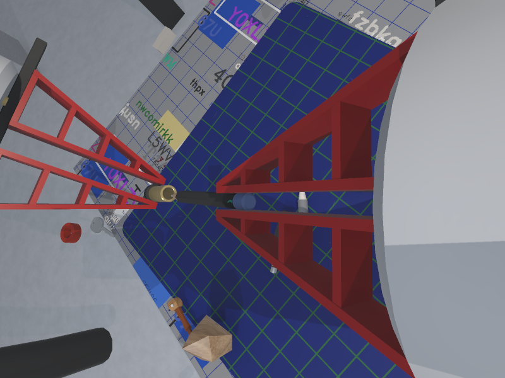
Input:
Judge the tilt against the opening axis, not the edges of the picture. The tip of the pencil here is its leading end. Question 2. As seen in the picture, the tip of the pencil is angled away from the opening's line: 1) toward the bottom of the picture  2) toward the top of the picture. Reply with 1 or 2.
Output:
2

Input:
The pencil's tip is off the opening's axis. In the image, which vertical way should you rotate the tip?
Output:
Down

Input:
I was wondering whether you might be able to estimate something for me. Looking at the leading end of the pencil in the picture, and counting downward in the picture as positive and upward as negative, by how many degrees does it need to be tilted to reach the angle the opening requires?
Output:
+2°

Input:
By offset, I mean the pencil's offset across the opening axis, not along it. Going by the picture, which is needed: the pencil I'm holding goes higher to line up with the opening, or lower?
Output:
higher

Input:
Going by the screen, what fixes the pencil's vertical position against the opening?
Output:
Bring it higher
